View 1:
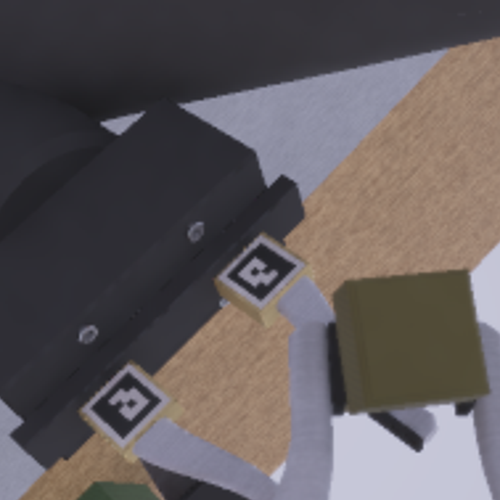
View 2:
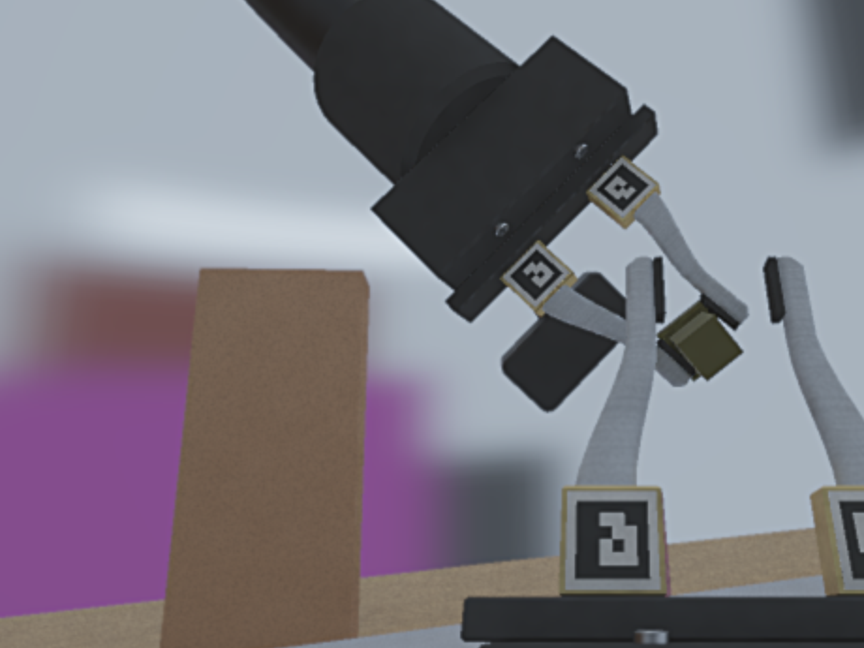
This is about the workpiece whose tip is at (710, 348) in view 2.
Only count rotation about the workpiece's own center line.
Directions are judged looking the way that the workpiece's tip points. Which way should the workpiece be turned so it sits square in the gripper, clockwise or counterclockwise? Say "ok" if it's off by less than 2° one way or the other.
clockwise
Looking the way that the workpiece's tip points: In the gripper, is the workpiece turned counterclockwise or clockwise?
counterclockwise
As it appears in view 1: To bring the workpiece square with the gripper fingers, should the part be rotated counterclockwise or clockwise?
clockwise
